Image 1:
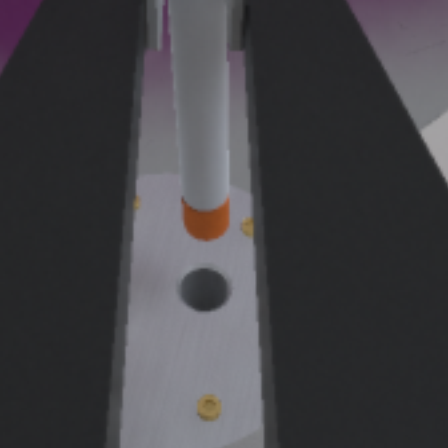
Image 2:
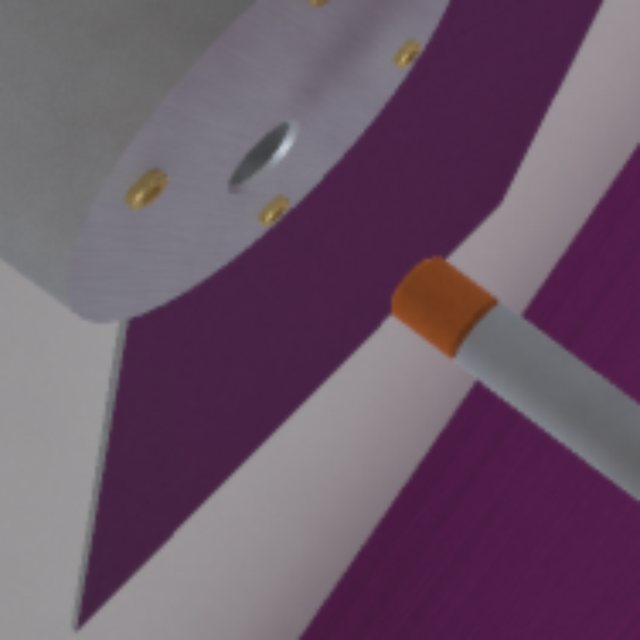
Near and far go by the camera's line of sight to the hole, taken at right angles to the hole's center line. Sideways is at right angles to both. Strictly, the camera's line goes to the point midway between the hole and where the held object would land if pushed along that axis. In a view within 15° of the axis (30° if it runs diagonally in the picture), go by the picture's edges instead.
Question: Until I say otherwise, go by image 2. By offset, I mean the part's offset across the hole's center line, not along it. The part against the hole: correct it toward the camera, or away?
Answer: away

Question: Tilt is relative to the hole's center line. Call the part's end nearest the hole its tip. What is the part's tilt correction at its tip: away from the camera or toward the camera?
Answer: The tip needs 6° toward the camera.

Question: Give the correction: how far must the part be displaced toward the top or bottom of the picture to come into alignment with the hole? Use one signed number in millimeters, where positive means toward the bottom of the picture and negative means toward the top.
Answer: -1.5 mm

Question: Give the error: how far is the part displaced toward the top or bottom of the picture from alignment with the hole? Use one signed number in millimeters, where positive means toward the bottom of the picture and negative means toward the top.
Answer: +1.5 mm
